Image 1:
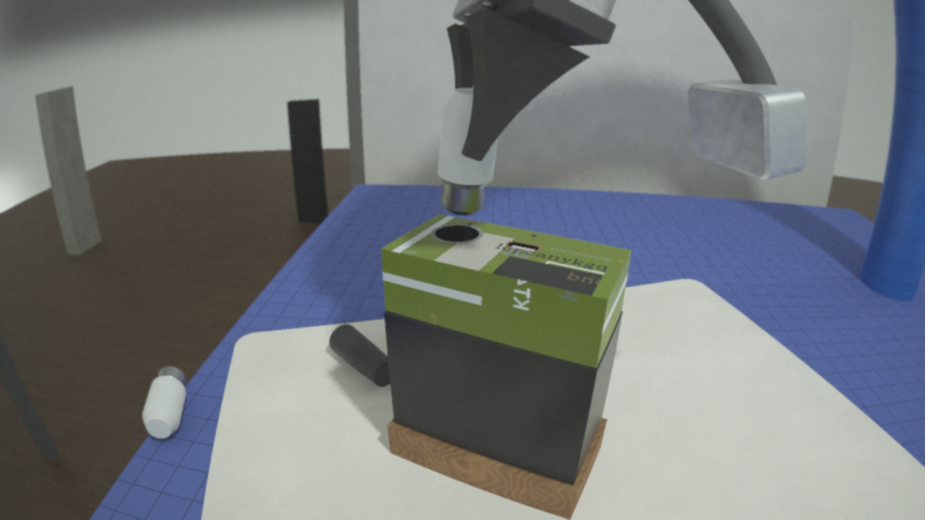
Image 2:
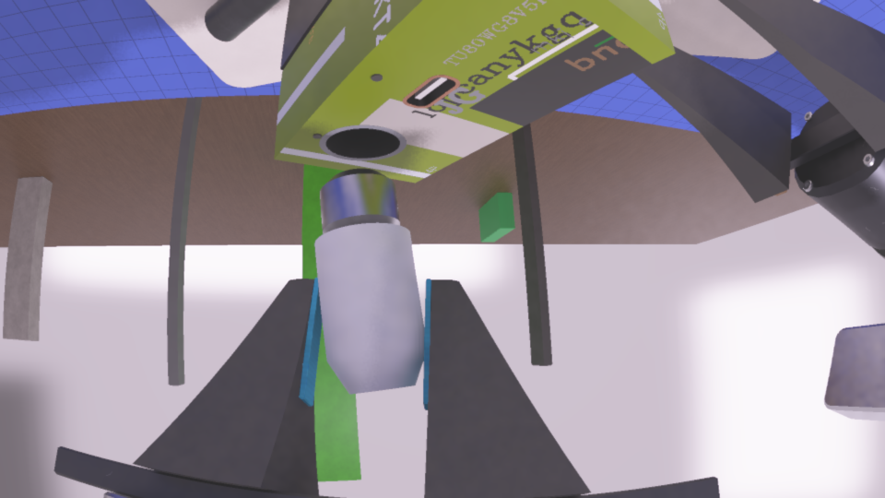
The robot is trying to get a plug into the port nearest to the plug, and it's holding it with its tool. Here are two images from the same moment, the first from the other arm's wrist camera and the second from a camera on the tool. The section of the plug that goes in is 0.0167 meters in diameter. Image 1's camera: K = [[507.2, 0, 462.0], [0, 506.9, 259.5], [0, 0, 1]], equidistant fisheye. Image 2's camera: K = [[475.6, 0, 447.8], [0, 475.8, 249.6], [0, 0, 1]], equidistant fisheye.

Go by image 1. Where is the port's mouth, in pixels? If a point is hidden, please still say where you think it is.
(457, 233)
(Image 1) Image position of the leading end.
(461, 208)
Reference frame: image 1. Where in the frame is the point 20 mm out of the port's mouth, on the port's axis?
(457, 183)
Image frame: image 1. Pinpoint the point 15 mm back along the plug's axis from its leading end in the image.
(465, 172)
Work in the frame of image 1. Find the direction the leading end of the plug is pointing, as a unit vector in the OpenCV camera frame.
[-0.10, 0.86, 0.50]
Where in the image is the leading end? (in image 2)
(356, 180)
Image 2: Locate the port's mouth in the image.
(362, 144)
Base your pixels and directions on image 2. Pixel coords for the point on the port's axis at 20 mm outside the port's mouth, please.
(363, 228)
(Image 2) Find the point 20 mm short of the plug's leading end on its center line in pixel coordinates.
(365, 267)
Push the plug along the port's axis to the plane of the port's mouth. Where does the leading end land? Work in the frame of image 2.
(356, 141)
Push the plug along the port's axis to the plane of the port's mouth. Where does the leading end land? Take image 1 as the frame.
(461, 232)
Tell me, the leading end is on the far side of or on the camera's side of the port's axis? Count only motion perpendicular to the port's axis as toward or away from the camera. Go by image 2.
Camera's side
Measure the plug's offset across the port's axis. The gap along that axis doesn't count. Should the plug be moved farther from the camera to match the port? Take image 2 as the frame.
Yes
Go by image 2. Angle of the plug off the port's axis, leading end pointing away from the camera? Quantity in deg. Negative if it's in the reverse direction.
+5
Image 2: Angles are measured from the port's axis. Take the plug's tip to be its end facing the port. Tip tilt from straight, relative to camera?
5° away from the camera.
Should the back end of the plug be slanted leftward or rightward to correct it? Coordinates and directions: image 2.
It should be slanted leftward.
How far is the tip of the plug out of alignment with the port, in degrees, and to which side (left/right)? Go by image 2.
5 degrees, left
